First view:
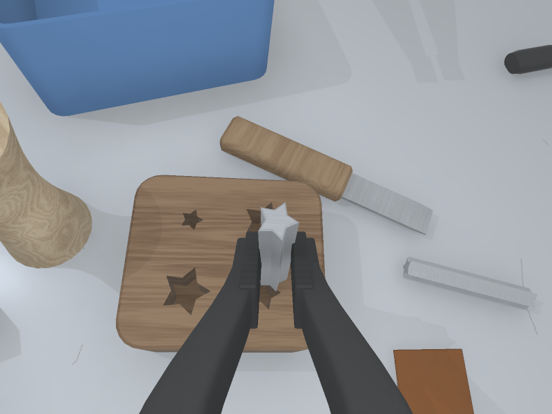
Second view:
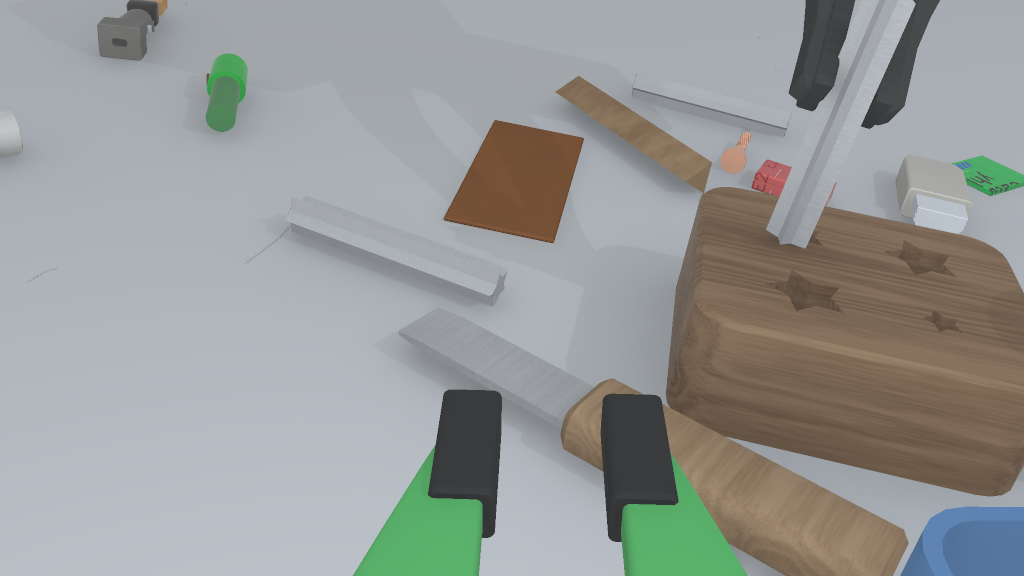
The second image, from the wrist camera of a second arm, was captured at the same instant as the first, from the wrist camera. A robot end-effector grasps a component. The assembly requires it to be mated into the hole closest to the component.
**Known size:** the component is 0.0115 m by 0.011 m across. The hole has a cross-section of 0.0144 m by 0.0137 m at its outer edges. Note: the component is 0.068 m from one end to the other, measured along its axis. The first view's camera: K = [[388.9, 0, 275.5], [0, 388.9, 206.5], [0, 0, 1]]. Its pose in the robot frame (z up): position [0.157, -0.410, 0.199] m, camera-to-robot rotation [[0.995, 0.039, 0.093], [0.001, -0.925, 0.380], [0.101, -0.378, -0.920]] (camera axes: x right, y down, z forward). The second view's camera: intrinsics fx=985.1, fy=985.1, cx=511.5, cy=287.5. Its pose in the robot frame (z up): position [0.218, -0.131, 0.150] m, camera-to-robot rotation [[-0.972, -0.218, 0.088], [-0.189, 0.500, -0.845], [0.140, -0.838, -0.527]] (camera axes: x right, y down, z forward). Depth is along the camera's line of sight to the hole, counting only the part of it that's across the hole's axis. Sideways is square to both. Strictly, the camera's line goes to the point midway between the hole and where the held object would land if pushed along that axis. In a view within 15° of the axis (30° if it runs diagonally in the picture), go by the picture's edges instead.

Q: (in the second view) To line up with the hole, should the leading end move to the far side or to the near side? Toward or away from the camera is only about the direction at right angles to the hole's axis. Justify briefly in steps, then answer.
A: Leading end at x=787, y=238, hole at x=799, y=233
Gap along the axis ≈ 0.8 mm
Pushed straight in, it lands at x=786, y=240
Its miss has a component of 10.4 px to the near side
Scale that way ≈ 1.59 px/mm
Offset = 10.4 / 1.59 = 6.5 mm
Answer: Far side
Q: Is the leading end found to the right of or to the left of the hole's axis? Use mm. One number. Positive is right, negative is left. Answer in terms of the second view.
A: -2.7
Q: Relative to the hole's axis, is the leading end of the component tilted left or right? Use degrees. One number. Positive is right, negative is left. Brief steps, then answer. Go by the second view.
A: Leading end at x=787, y=238
50 mm back along its center line: x=863, y=63
If it were straight, that would be at x=847, y=58
The difference has a component of 17.1 px right
At about 4.32 px/mm, that's 17.1 / 4.32 = 4.0 mm
Its tail end leans asin(4.0 / 50) = 5° that way, so its leading end points left
Answer: -5
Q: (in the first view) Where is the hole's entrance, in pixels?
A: x=263, y=292
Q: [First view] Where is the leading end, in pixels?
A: x=272, y=278
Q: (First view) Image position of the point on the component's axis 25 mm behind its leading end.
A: x=274, y=262
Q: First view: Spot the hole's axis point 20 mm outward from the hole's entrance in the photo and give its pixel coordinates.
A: x=267, y=282
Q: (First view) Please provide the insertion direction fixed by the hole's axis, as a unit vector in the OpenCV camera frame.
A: [-0.10, 0.38, 0.92]
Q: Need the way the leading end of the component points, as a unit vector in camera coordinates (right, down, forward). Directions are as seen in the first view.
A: [-0.03, 0.40, 0.91]
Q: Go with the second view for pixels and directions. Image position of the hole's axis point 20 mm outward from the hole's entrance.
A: x=822, y=167
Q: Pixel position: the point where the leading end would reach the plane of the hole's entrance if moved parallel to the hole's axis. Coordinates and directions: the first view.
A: x=272, y=278
